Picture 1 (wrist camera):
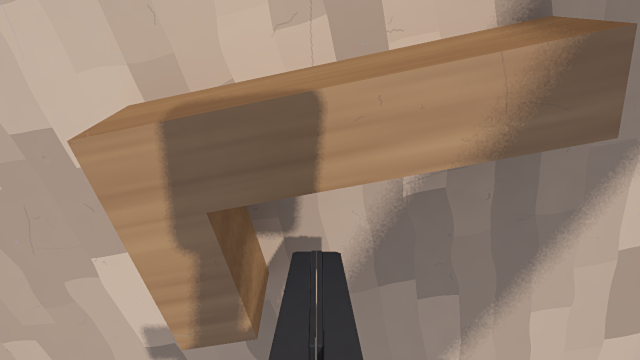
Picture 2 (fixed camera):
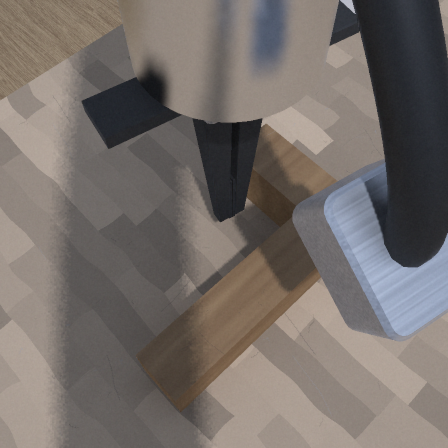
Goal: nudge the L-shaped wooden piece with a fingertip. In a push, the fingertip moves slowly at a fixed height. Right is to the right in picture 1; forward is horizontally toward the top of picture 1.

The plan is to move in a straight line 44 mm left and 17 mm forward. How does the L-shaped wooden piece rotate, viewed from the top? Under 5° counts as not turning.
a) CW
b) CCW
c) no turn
a
